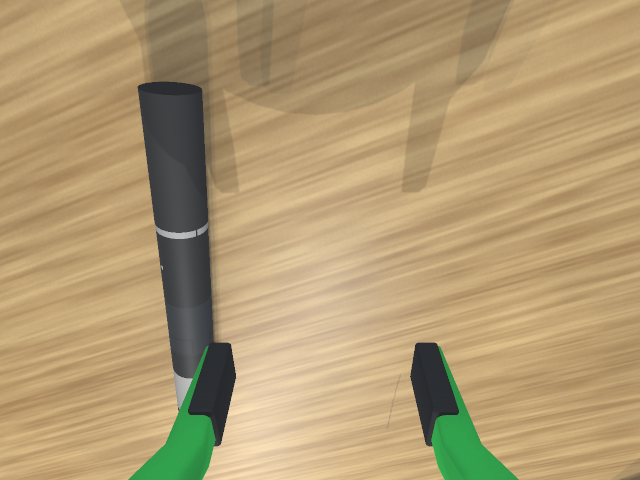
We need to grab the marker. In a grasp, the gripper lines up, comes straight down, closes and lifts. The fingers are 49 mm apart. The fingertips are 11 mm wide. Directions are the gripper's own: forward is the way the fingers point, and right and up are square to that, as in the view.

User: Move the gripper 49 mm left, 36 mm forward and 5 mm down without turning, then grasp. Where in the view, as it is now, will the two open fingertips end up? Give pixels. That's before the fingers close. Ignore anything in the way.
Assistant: [117, 291] and [254, 291]

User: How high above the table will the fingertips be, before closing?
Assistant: 6 mm

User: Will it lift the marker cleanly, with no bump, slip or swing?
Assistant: Yes.

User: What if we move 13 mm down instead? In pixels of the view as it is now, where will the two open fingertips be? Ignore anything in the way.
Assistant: [239, 391] and [407, 391]
